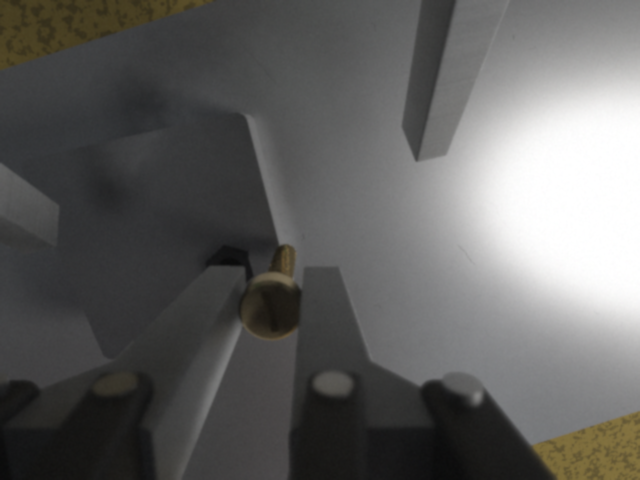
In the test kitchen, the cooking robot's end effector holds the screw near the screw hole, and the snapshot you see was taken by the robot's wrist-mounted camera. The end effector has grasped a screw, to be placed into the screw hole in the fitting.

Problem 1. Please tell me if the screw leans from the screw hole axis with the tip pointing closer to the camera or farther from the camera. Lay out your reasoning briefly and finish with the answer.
If it were straight, the screw would be seen about 19° from end-on
It's seen about 16° from end-on
Its tail end leans 19 - 16 = 3° closer to the camera, so its tip points farther from the camera
Answer: Farther
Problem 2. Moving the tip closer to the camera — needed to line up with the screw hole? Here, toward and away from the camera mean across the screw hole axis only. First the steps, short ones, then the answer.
Tip at (285, 254), screw hole at (229, 269)
Gap along the axis ≈ 2.7 mm
Pushed straight in, it lands at (285, 251)
Its miss has a component of 27.2 px closer to the camera
Scale that way ≈ 2.6 px/mm
Offset = 27.2 / 2.6 = 10.5 mm
Answer: No
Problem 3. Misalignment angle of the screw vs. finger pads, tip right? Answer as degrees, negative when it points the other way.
0
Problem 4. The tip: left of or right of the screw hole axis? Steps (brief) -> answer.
Tip at (285, 254), screw hole at (229, 269)
Gap along the axis ≈ 2.7 mm
Pushed straight in, it lands at (285, 251)
Its miss has a component of 51.7 px right
Scale that way ≈ 2.78 px/mm
Offset = 51.7 / 2.78 = 18.6 mm
Answer: Right
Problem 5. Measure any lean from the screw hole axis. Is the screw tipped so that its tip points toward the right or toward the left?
Its tip points toward the right.
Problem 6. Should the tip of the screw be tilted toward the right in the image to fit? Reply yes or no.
no
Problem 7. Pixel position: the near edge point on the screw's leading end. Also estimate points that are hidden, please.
(287, 243)
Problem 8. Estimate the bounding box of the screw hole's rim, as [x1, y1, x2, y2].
[216, 257, 242, 281]
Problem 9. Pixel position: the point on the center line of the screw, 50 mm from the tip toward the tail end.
(270, 310)
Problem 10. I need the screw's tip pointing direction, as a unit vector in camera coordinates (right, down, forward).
[-0.01, -0.23, 0.97]
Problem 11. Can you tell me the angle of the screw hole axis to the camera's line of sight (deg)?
22 deg
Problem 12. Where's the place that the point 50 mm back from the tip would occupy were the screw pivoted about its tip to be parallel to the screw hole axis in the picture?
(287, 321)
